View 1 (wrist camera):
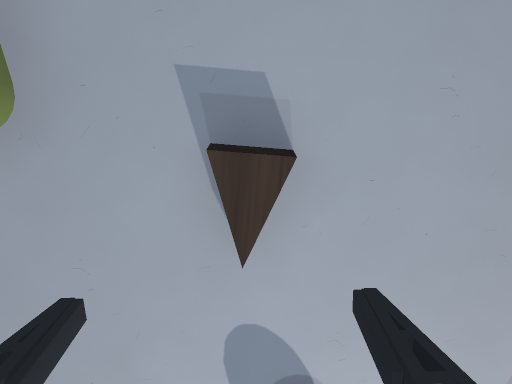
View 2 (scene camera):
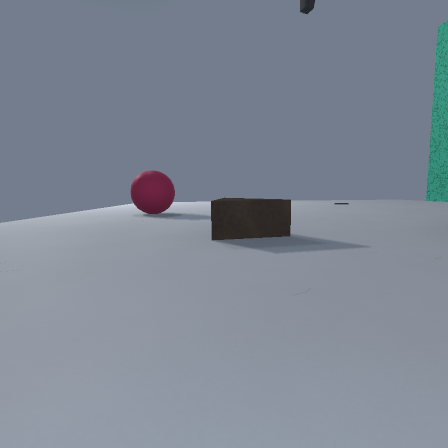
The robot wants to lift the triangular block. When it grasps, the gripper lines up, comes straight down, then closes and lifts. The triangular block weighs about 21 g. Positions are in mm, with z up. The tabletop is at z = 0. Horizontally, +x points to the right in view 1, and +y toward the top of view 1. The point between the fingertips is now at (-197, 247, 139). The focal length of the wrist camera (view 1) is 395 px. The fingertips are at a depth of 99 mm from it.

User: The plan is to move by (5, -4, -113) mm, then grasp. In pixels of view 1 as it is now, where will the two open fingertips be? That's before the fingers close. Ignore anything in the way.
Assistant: (182, 195) and (309, 191)

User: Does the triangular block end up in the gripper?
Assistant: No
